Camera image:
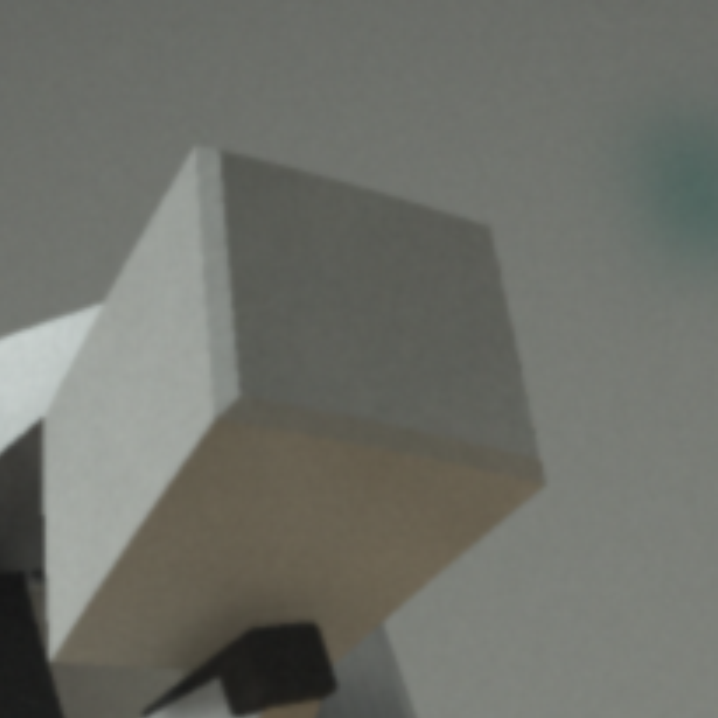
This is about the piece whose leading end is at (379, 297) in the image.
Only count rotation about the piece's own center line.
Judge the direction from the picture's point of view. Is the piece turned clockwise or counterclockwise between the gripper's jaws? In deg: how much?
Clockwise, 14°
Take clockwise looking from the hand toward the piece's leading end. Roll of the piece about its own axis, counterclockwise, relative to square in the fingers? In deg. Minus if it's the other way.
14
